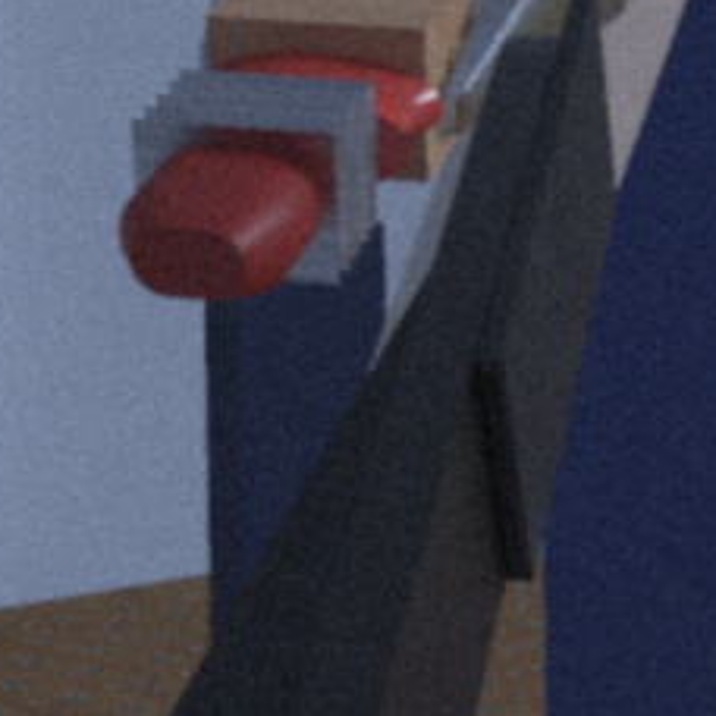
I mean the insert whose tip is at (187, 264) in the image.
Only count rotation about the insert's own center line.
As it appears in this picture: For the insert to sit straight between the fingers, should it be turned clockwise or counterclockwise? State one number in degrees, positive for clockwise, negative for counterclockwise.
+7

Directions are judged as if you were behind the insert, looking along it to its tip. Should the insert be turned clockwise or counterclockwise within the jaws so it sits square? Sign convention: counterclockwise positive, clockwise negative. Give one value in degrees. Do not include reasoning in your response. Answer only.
+7
